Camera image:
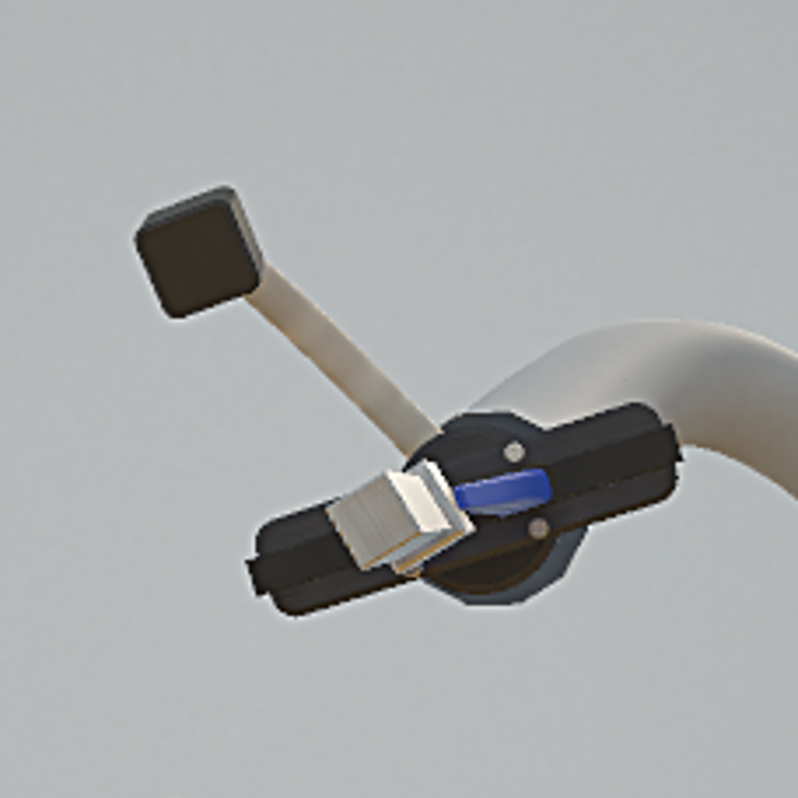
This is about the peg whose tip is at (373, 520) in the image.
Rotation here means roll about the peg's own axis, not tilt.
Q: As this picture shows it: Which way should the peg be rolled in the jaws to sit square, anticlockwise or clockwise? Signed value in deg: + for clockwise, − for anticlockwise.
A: 14
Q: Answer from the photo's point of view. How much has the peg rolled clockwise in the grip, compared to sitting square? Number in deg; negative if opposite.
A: -14
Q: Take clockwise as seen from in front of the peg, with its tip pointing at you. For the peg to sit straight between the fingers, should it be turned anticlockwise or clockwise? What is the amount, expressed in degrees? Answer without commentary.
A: clockwise, 14°
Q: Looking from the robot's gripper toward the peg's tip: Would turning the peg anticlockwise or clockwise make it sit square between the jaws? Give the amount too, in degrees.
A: anticlockwise, 14°
